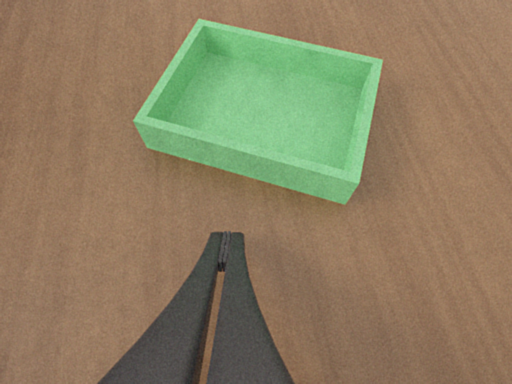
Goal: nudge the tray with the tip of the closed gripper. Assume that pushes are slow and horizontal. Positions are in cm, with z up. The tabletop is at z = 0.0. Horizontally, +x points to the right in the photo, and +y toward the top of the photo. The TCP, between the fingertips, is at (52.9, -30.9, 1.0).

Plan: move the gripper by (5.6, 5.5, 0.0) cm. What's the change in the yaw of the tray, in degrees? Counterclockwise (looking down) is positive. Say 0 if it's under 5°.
35

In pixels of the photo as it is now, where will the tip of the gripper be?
(356, 120)

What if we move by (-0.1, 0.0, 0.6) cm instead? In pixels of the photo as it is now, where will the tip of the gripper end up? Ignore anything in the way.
(224, 230)

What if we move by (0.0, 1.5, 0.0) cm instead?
(229, 198)

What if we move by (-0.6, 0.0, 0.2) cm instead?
(210, 233)
